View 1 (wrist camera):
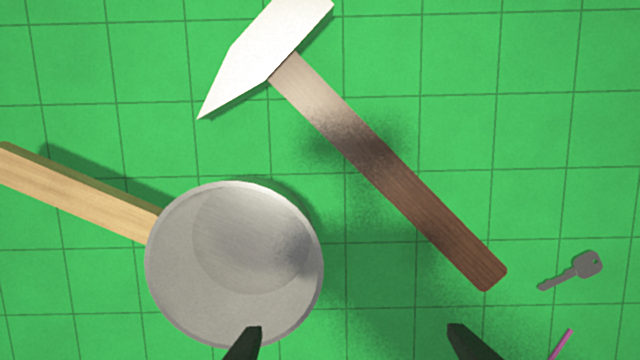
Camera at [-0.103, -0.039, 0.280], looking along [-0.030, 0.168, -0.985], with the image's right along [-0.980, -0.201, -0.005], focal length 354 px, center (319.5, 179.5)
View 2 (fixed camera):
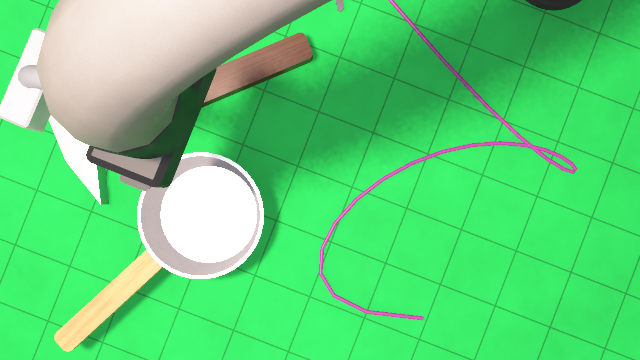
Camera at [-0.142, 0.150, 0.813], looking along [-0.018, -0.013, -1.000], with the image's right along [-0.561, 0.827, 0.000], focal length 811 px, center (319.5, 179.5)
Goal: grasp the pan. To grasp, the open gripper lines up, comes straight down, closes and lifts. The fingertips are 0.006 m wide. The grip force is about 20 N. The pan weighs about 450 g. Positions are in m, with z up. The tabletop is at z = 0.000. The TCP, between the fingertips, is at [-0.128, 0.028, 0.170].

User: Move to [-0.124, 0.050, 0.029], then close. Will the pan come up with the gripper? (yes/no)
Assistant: yes
